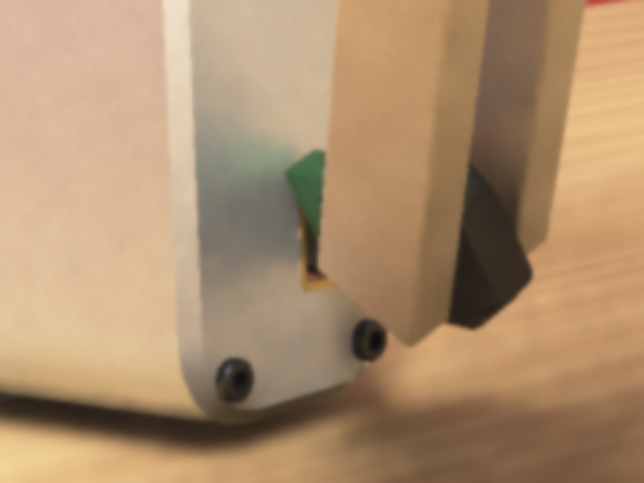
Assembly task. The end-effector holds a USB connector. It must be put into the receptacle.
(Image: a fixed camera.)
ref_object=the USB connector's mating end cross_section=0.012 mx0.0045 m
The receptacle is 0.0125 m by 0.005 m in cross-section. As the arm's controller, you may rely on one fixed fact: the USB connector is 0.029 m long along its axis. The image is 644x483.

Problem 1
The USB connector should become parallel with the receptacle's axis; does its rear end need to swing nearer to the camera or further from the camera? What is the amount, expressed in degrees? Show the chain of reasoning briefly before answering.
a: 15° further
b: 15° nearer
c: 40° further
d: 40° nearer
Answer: If it were straight, the USB connector would be seen about 50° from end-on
It's seen about 35° from end-on
Its rear end leans 50 - 35 = 15° nearer to the camera, so its tip points further from the camera
Final answer: a

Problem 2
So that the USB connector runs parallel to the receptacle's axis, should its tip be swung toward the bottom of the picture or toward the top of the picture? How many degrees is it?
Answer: 4° down

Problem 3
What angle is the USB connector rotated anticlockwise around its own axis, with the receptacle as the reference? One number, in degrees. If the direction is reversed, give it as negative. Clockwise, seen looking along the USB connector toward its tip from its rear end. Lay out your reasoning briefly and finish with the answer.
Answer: Across its tip, its midline runs from [298, 159] to [346, 256]
Matched to the receptacle, that would run from [320, 150] to [324, 266]
So it's rolled about 27° anticlockwise
Final answer: 27

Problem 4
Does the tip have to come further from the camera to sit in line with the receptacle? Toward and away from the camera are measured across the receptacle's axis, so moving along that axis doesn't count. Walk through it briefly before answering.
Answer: Tip at [322, 208], receptacle at [320, 220]
Gap along the axis ≈ 1.3 mm
Pushed straight in, it lands at [312, 207]
Its miss has a component of 9.1 px nearer to the camera
Scale that way ≈ 6.39 px/mm
Offset = 9.1 / 6.39 = 1.4 mm
Final answer: Yes
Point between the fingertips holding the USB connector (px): [433, 254]
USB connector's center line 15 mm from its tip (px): [408, 226]
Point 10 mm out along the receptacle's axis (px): [396, 228]
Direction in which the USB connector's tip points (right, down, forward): [-0.68, -0.07, 0.73]
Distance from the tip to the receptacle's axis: 1.9 mm
